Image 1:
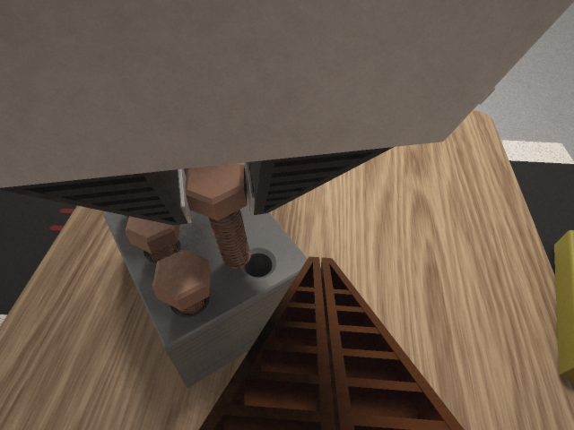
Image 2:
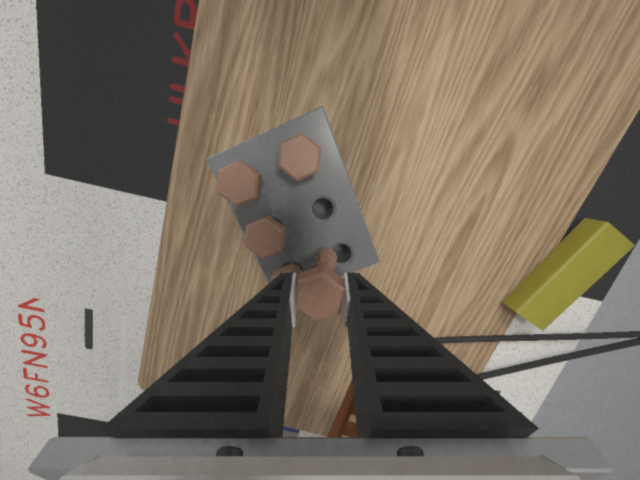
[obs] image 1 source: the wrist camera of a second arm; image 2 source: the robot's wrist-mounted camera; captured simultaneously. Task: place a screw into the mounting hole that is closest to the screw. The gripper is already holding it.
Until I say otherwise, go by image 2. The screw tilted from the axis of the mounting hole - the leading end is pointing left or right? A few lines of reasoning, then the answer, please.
Leading end at (326, 257)
30 mm back along its center line: (322, 279)
If it were straight, that would be at (328, 279)
The difference has a component of 5.8 px left
At about 2.22 px/mm, that's 5.8 / 2.22 = 2.6 mm
Its rear end leans asin(2.6 / 30) = 5° that way, so its leading end points right
Final answer: right
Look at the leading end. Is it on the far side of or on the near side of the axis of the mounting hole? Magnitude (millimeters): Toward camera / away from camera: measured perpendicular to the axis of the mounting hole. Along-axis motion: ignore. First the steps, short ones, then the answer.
Image 2: leading end at (326, 257), mounting hole at (341, 254)
Image 1: leading end at (236, 256), mounting hole at (258, 262)
Let g be the gap along the axis, d the offset away from image 2's camera, and s the offset to the right in image 2
s ≈ -8.6 mm
In image 2 it looks -0.4 mm out along the axis: 0.33 g + 0.94 d + 0.08 s = -0.4
In image 1 it looks 2.8 mm out along the axis: 0.54 g - 0.81 d + 0.24 s = 2.8
Solving: g = 6.2 mm, d = -1.9 mm
Final answer: near side, 1.9 mm
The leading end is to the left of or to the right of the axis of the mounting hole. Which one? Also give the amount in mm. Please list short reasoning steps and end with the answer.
Leading end at (326, 257), mounting hole at (341, 254)
Gap along the axis ≈ 6.3 mm
Pushed straight in, it lands at (326, 253)
Its miss has a component of 14.6 px left
Scale that way ≈ 1.7 px/mm
Offset = 14.6 / 1.7 = 8.6 mm
Final answer: left, 8.6 mm
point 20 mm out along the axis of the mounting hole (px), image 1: (257, 235)
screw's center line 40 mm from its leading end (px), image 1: (218, 192)
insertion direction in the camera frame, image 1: [-0.04, 0.64, 0.77]
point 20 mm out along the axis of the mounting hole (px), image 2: (344, 267)
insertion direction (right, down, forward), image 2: [0.00, -0.26, 0.96]
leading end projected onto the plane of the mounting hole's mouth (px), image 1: (237, 265)
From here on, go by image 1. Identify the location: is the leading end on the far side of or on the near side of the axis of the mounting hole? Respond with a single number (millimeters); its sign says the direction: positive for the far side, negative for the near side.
-0.2
